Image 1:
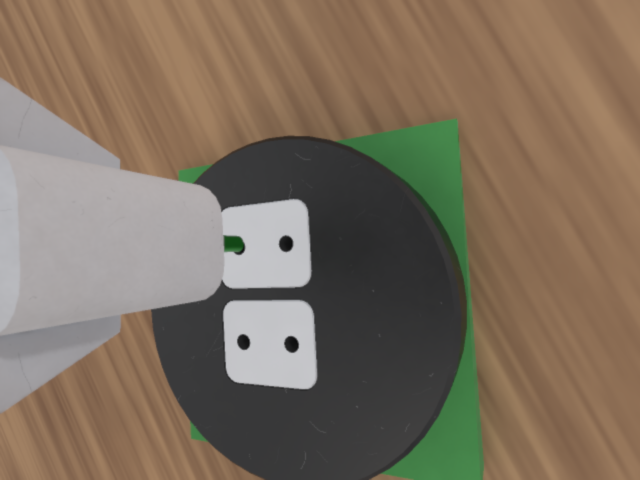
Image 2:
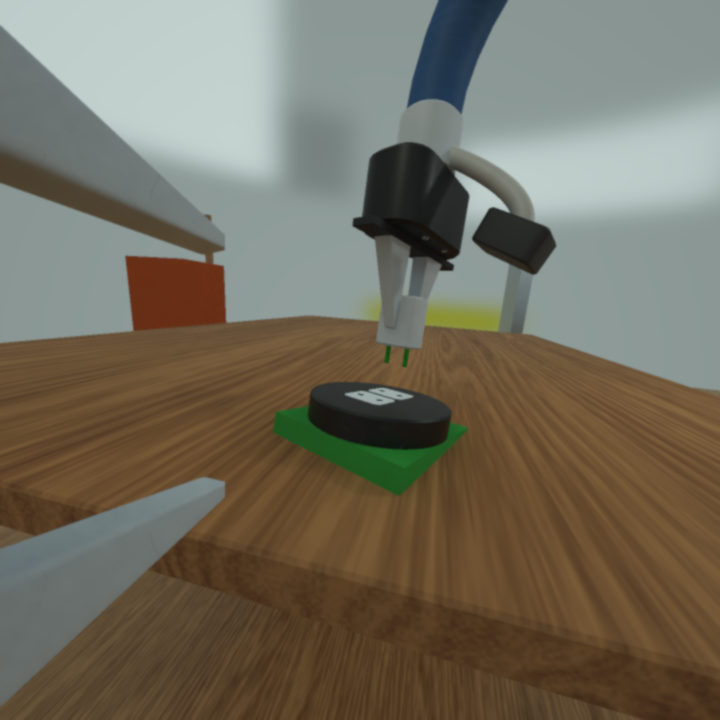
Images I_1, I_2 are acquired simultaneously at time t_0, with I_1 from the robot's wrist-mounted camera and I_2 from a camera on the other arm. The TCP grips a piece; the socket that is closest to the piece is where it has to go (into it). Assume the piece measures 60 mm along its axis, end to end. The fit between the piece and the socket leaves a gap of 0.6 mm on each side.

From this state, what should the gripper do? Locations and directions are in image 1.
It's lined up and straight, so push it straight in.
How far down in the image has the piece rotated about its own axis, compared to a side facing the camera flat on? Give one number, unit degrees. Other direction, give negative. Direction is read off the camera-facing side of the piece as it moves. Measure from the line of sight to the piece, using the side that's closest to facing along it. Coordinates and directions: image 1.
-4
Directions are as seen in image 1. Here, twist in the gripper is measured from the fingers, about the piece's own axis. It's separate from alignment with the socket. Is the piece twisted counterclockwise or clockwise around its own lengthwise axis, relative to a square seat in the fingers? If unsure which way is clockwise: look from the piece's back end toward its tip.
counterclockwise
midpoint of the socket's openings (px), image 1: (261, 245)
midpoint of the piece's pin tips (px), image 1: (210, 246)
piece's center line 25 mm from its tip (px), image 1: (135, 245)
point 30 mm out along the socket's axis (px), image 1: (200, 245)
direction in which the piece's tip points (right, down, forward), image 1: [0.42, 0.00, 0.91]
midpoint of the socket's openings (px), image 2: (390, 393)
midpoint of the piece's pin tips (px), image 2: (395, 365)
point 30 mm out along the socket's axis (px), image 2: (395, 360)
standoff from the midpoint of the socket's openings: 26.2 mm
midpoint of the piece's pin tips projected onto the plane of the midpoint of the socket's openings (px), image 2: (390, 393)
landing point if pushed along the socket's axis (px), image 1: (262, 245)
